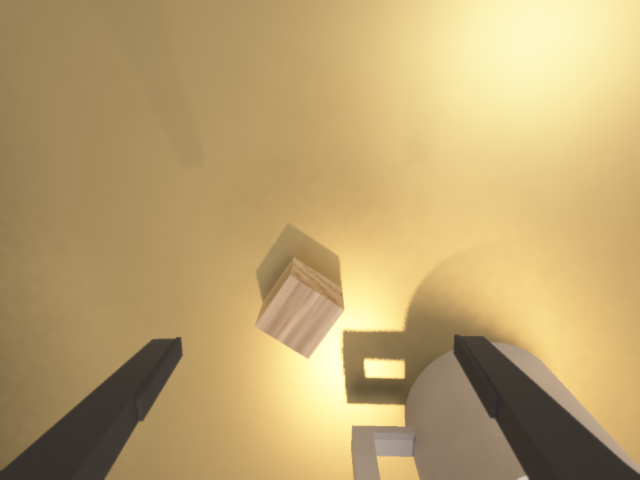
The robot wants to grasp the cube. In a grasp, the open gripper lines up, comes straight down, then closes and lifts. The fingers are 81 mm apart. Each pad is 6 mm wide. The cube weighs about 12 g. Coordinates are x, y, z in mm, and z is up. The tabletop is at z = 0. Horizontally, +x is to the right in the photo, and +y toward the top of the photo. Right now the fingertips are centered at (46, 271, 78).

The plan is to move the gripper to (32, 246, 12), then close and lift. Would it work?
No

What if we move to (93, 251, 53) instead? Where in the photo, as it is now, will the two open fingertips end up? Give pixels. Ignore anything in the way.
(336, 365) and (562, 363)

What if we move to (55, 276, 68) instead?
(217, 315) and (472, 312)

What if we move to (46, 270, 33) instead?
(215, 293) and (422, 291)
